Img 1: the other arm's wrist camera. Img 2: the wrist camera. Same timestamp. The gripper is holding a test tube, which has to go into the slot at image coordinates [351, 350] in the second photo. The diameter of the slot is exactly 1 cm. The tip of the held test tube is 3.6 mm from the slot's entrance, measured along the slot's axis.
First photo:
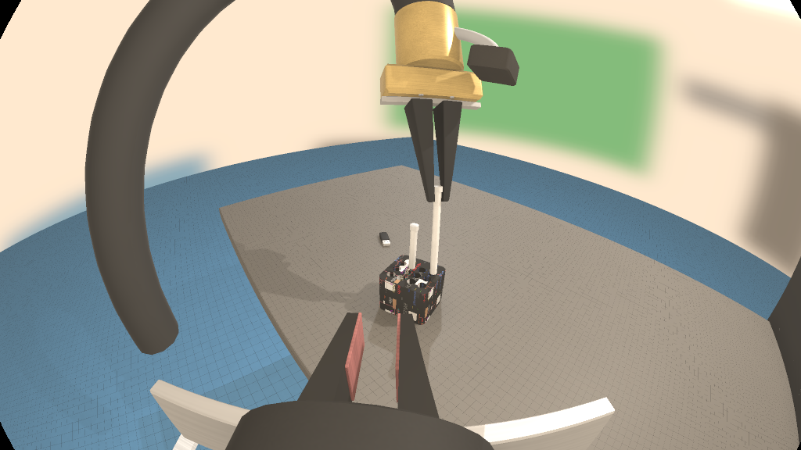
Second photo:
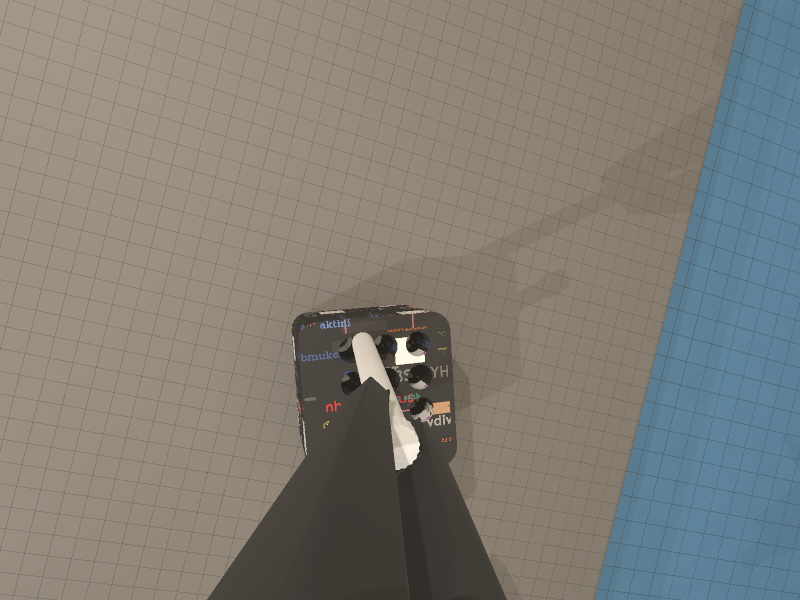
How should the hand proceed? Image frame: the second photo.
Tilt the test tube's tail end 6° right and 5° up in the image, pivoting on its tip. Shift the test tube 3.6 mm left and 3.5 mm down in the image. Then push it straight in.
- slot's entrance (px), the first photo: (431, 273)
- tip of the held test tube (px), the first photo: (433, 273)
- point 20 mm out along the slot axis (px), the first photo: (433, 259)
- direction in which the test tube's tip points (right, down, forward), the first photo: [-0.02, 0.94, 0.33]
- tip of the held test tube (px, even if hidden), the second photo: (362, 342)
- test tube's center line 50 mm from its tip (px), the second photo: (374, 378)
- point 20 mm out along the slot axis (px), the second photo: (360, 358)
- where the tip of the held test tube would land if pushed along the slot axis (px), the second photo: (360, 341)
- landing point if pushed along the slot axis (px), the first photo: (432, 275)
